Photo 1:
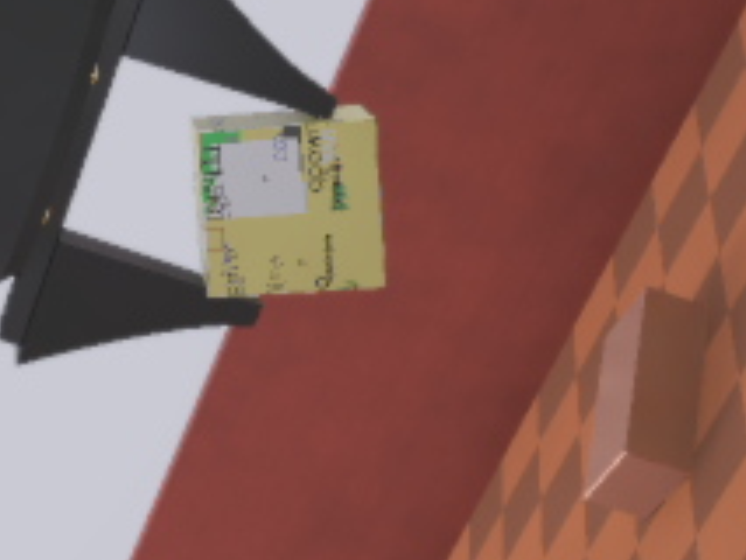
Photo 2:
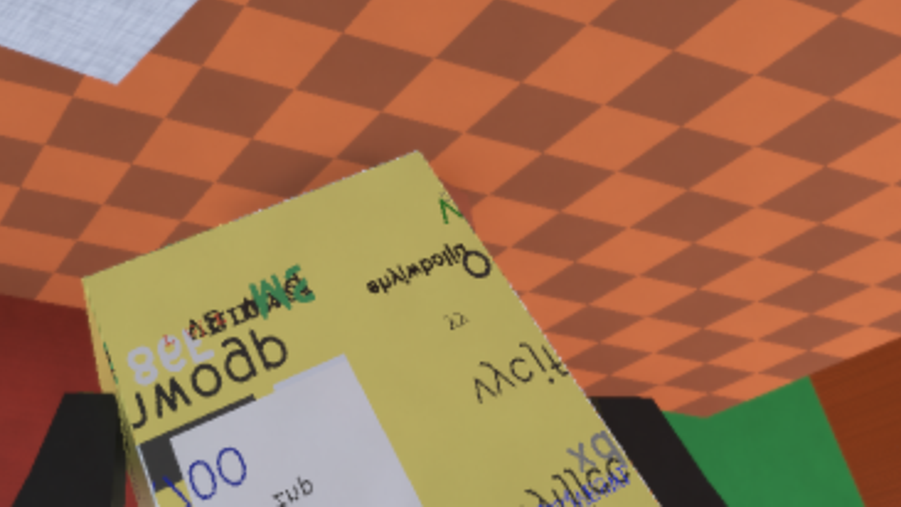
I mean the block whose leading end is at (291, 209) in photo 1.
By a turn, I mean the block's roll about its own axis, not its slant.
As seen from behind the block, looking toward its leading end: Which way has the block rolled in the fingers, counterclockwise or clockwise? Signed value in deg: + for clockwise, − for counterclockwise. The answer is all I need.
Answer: 22.7

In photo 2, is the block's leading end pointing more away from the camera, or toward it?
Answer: toward

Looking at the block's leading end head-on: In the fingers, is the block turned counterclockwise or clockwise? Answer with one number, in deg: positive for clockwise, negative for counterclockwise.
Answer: -22.7

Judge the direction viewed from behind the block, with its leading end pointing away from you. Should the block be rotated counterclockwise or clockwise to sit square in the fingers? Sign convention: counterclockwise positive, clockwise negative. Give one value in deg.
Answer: 22.7
